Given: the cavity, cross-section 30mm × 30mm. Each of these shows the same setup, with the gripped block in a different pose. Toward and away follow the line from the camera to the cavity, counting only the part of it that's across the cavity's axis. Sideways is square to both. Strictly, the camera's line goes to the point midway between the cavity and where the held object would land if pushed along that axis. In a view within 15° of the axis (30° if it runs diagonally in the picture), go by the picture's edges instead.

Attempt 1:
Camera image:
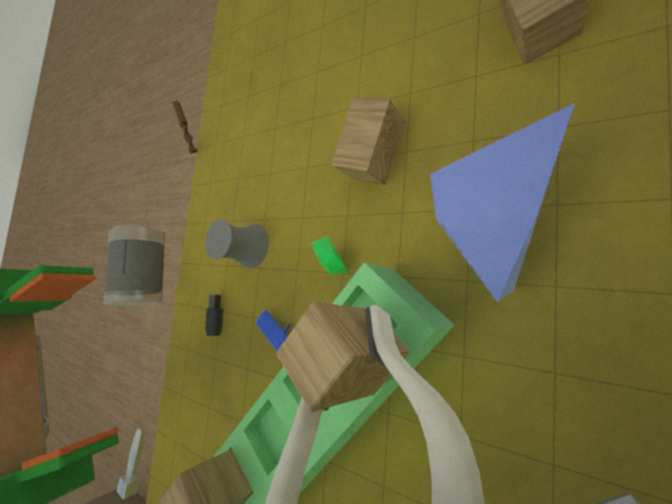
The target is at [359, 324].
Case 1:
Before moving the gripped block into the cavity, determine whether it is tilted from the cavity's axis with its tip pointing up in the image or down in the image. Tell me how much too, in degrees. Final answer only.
6° down

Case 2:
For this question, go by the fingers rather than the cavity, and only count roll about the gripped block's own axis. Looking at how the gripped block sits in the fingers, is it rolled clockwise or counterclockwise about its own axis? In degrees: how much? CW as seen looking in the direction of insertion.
15° counterclockwise

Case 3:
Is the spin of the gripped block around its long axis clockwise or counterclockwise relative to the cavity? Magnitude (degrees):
2° counterclockwise

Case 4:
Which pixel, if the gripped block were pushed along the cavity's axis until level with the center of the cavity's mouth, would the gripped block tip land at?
[378, 349]

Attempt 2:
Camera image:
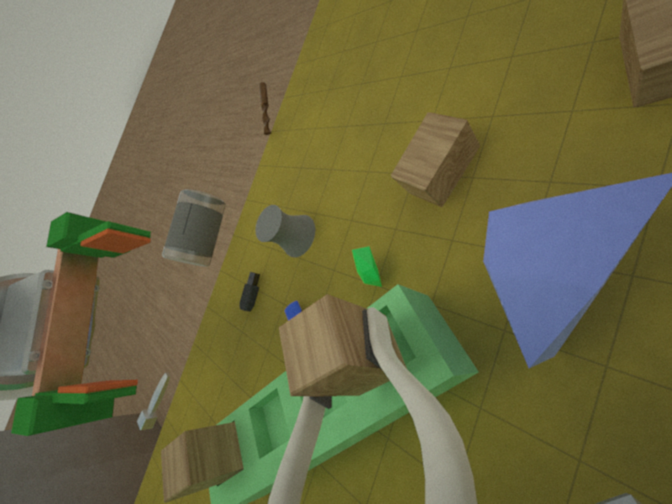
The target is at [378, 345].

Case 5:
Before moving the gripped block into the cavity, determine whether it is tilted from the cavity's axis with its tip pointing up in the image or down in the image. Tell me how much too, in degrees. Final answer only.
5° down

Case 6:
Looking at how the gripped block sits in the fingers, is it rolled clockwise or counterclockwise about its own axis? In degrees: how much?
5° clockwise

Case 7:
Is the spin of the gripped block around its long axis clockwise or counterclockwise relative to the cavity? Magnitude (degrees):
5° clockwise

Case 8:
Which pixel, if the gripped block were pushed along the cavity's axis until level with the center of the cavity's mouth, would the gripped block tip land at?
[382, 355]

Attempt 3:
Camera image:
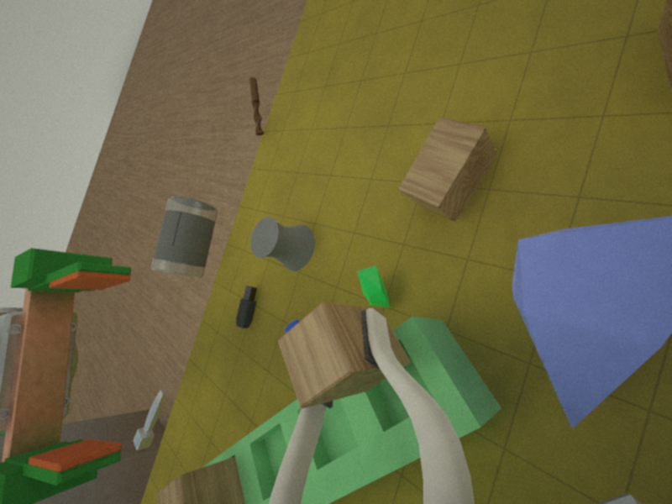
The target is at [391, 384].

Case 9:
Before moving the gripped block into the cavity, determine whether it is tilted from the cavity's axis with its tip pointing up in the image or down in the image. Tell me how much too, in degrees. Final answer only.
0°

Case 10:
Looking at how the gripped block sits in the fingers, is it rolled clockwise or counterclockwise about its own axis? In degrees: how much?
0°

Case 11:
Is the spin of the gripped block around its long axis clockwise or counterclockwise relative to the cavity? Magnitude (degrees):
0°

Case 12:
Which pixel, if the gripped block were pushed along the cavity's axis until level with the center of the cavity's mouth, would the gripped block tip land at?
[376, 349]

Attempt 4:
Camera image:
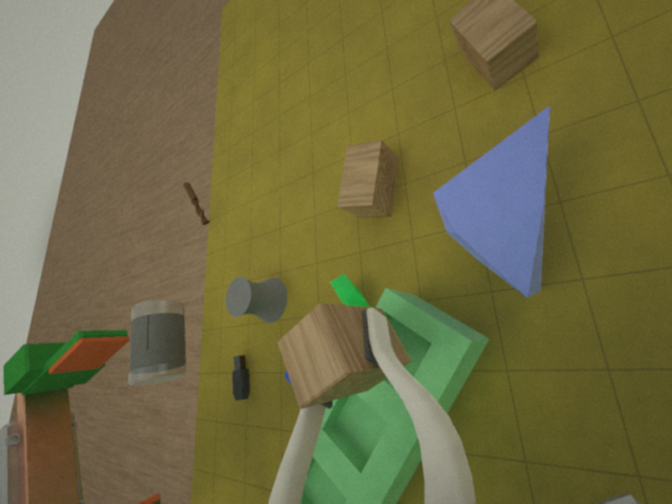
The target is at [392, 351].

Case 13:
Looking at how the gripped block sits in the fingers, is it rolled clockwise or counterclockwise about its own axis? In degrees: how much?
0°

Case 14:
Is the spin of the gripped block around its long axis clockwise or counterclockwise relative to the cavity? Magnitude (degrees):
26° clockwise

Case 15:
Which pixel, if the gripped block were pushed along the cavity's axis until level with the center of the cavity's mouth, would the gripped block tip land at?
[387, 347]

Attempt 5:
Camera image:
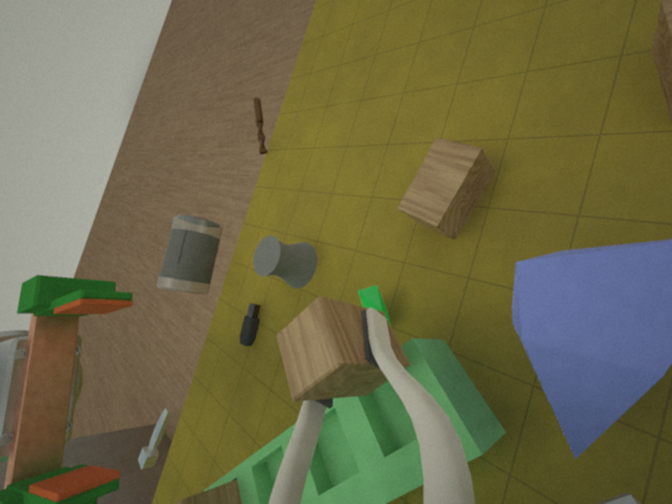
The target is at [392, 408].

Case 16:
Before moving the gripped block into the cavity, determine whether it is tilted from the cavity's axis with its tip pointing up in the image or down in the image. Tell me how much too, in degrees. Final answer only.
4° down

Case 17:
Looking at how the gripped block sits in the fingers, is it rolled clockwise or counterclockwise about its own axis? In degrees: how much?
0°

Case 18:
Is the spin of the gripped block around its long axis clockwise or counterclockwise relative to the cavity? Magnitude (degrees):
1° clockwise

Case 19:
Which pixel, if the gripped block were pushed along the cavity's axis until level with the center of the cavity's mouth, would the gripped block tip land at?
[380, 352]

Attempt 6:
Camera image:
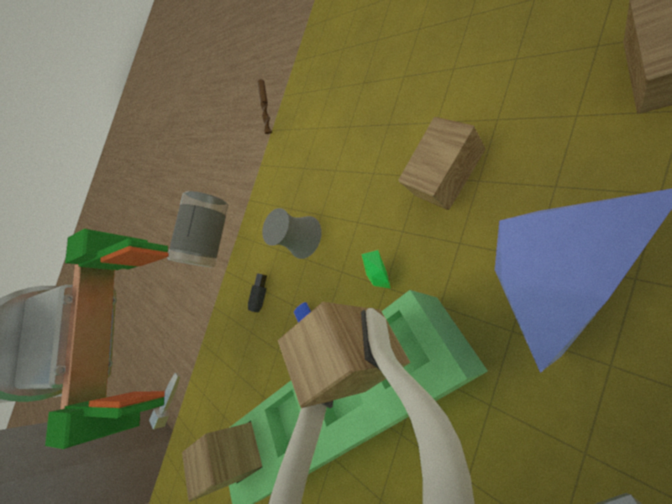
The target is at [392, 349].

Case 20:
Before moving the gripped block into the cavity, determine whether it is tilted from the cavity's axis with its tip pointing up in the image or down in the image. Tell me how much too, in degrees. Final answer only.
0°

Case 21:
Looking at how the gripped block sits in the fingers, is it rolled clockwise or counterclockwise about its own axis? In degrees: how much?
0°

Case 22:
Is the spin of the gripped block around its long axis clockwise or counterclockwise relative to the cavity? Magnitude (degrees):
0°

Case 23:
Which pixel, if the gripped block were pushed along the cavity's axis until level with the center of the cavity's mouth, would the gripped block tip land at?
[392, 349]

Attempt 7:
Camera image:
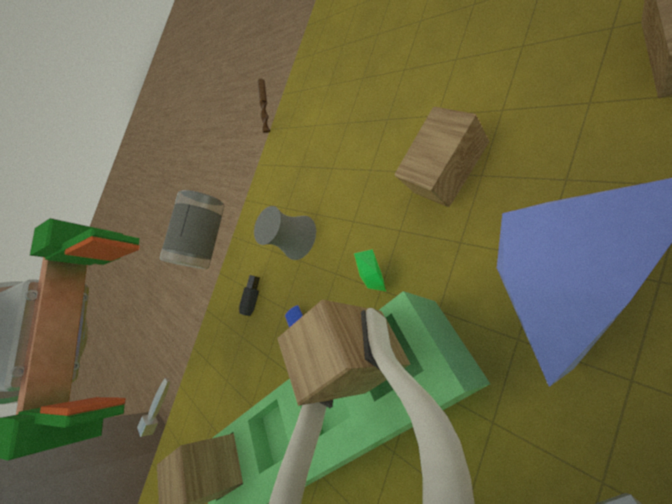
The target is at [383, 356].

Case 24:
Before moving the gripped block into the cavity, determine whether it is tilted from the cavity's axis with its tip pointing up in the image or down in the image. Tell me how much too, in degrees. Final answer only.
0°

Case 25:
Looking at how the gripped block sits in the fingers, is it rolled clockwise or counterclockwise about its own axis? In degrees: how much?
0°

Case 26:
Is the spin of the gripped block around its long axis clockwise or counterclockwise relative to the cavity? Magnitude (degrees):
0°

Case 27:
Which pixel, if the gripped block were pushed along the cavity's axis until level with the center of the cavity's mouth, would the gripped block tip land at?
[376, 351]

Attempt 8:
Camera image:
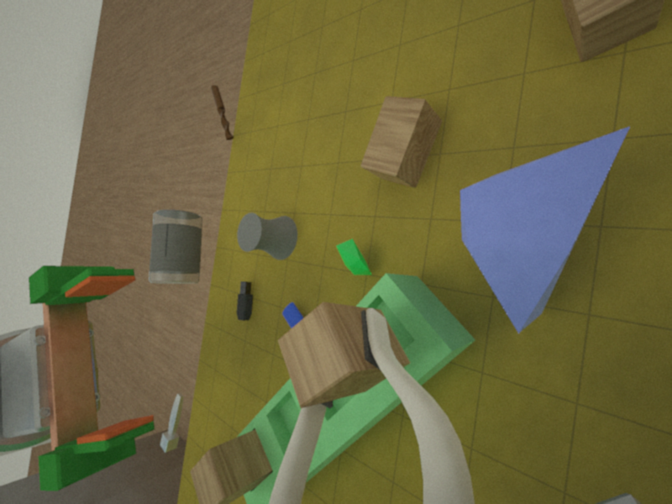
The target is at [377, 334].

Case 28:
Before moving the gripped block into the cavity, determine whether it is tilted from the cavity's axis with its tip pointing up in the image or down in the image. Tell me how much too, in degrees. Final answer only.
6° down

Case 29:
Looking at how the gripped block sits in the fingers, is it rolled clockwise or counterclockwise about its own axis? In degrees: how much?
0°

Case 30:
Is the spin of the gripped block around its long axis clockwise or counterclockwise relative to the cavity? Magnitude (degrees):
7° clockwise

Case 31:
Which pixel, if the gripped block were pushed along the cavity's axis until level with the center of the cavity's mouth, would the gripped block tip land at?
[387, 346]
